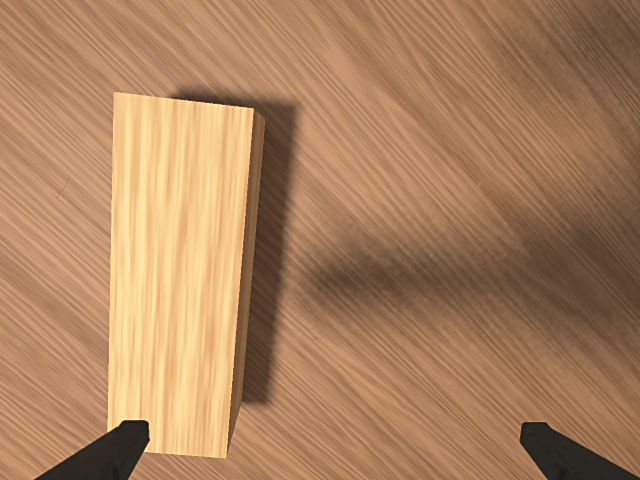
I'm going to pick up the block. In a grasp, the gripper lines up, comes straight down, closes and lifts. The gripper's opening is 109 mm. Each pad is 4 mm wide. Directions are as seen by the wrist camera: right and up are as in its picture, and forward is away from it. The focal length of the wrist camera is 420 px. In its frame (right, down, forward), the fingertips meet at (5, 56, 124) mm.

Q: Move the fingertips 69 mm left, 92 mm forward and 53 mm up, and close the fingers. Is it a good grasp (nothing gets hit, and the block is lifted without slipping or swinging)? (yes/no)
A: yes

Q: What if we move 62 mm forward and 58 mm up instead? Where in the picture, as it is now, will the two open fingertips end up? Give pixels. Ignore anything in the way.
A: (207, 234) and (453, 238)

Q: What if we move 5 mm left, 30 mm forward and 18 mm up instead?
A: (170, 344) and (468, 347)

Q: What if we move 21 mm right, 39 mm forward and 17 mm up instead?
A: (245, 340) and (525, 343)
